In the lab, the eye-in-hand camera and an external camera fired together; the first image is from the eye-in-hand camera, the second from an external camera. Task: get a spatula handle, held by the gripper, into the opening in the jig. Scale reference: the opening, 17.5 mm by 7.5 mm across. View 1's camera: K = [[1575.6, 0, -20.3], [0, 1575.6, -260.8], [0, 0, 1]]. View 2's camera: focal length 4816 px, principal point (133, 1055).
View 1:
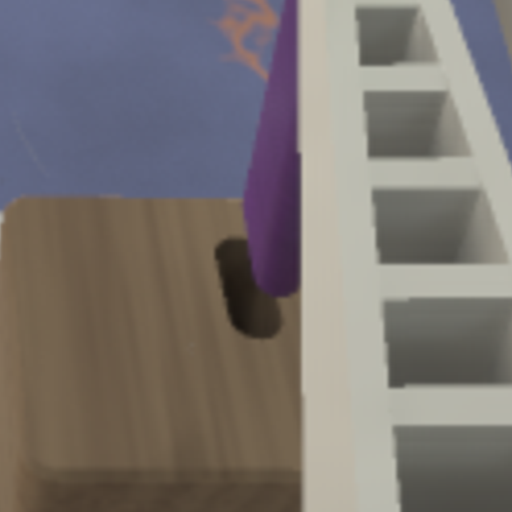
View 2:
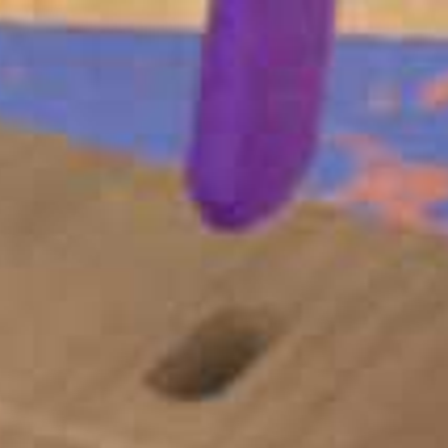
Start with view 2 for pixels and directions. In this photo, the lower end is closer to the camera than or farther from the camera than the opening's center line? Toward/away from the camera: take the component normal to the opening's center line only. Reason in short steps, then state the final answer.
View 2: lower end at (242, 214), opening at (216, 353)
View 1: lower end at (267, 257), opening at (247, 286)
Let g be the gap along the axis, d the offset away from view 2's camera, and s the offset to the right in view 2
s ≈ 2.3 mm
In view 2 it looks 11.6 mm out along the axis: 0.87 g + 0.5 d = 11.6
In view 1 it looks 4.3 mm out along the axis: 0.67 g - 0.47 d - 0.57 s = 4.3
Solving: g = 11.1 mm, d = 3.9 mm
Final answer: farther
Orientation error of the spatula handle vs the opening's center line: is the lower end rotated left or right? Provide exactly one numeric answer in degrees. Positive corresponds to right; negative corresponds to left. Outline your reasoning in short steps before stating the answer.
Lower end at (242, 214)
10 mm back along its center line: (259, 103)
If it were straight, that would be at (242, 107)
The difference has a component of 16.6 px right
At about 11.98 px/mm, that's 16.6 / 11.98 = 1.4 mm
Its top leans asin(1.4 / 10) = 8° that way, so its lower end points left
Final answer: -8
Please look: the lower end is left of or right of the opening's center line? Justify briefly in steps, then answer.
Lower end at (242, 214), opening at (216, 353)
Gap along the axis ≈ 11.1 mm
Pushed straight in, it lands at (243, 329)
Its miss has a component of 26.5 px right
Scale that way ≈ 11.65 px/mm
Offset = 26.5 / 11.65 = 2.3 mm
Final answer: right
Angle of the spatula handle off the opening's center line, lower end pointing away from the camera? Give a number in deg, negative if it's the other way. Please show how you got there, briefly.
If it were straight, the spatula handle would be seen about 62° from end-on
It's seen about 68° from end-on
Its top leans 68 - 62 = 6° farther from the camera, so its lower end points closer to the camera
Final answer: -6
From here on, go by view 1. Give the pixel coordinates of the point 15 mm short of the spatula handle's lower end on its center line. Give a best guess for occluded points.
(283, 191)
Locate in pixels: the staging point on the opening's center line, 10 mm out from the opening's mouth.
(259, 236)
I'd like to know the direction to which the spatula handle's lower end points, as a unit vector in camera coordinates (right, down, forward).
[-0.01, 0.76, 0.65]
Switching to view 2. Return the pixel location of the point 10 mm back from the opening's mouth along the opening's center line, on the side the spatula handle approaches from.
(215, 249)
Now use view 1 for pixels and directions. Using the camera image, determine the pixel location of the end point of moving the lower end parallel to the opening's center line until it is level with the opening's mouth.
(254, 313)
